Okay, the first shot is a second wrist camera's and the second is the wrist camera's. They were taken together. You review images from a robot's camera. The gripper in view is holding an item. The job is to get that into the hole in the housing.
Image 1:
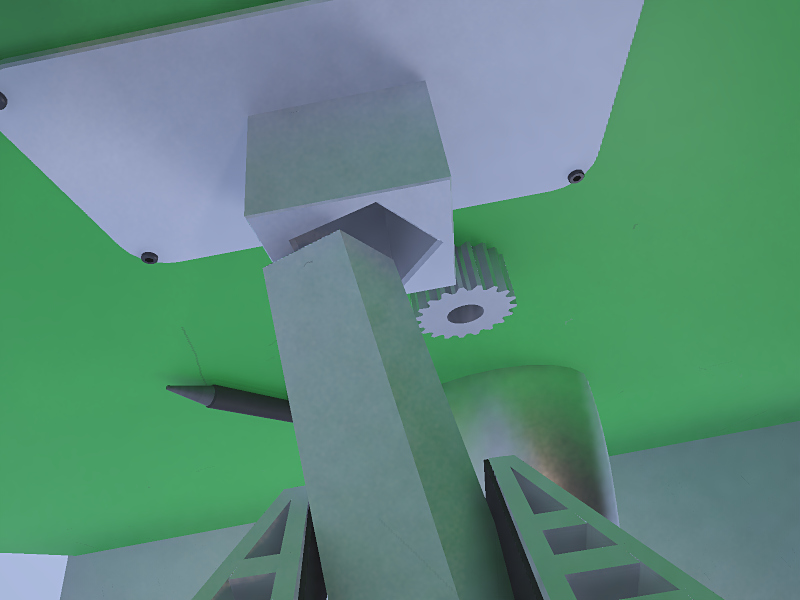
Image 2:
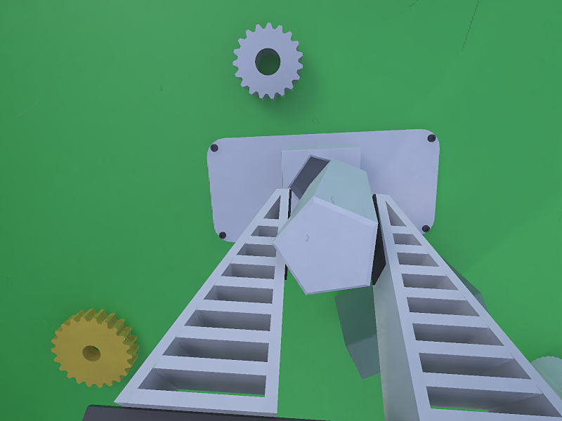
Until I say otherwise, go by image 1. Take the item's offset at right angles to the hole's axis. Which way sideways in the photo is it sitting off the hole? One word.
left
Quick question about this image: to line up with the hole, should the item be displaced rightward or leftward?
It should be displaced rightward.
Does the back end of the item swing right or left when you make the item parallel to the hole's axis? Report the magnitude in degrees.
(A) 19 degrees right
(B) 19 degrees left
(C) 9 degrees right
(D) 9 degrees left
D
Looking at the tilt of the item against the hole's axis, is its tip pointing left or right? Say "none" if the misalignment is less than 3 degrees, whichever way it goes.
Left
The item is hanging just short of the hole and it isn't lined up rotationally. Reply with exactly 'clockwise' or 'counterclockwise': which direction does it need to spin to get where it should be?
counterclockwise
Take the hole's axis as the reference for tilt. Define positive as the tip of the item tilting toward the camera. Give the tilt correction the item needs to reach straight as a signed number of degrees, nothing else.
2
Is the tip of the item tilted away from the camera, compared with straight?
Yes
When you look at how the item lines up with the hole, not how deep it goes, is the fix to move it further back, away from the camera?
No
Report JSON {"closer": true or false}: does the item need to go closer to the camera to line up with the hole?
{"closer": true}
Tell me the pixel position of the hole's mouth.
(365,256)
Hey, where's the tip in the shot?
(327,273)
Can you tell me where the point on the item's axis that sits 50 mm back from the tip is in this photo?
(390,496)
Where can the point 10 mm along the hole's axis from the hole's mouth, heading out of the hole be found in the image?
(370,293)
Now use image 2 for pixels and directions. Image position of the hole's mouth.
(321,186)
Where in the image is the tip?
(339,186)
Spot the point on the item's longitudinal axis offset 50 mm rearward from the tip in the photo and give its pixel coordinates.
(334,211)
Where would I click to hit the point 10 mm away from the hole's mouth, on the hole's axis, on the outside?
(323,190)
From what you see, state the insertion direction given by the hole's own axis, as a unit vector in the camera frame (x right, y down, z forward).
[0.04, -0.25, 0.97]
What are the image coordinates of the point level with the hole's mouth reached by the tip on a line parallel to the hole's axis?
(339,185)
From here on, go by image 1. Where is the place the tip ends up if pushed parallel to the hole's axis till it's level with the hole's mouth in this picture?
(326,264)
